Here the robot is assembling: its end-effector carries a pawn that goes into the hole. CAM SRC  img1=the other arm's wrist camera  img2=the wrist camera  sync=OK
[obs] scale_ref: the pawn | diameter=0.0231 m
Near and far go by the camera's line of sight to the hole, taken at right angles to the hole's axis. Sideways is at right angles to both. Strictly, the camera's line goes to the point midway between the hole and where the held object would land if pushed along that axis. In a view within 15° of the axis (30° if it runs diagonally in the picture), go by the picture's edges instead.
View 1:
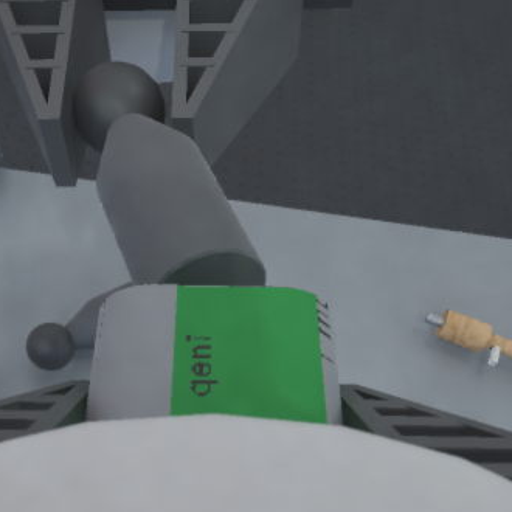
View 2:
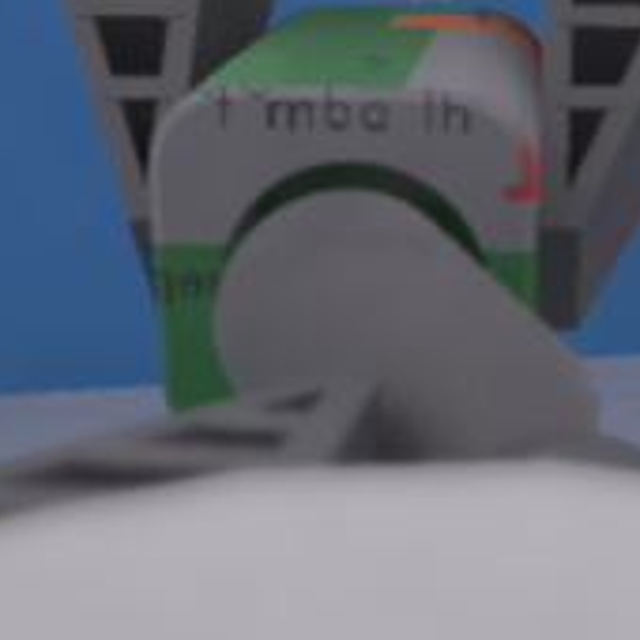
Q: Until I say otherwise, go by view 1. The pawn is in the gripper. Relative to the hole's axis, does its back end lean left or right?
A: Left

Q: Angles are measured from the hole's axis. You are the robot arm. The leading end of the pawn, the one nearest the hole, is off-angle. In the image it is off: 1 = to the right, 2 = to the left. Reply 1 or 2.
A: 1

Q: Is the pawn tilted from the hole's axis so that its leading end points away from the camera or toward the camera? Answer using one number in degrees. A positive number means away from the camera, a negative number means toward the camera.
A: -1

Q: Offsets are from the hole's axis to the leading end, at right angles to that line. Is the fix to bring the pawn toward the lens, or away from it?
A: Away from the lens, 1.8 mm.

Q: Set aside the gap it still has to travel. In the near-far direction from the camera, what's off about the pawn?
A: It's too near the camera.
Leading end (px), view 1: (208, 298)
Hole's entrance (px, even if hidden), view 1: (208, 357)
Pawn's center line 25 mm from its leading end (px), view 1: (165, 208)
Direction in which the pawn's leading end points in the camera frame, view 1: [0.35, 0.77, -0.54]
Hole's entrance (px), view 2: (354, 295)
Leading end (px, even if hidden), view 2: (341, 313)
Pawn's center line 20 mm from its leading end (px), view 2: (399, 387)
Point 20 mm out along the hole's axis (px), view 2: (325, 360)
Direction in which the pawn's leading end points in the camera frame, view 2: [-0.34, -0.32, 0.88]
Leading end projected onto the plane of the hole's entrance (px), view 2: (357, 277)
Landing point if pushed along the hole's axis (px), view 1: (206, 351)

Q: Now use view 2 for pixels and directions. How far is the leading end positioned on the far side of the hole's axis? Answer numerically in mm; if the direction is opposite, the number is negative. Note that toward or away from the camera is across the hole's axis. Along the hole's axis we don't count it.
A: -1.8
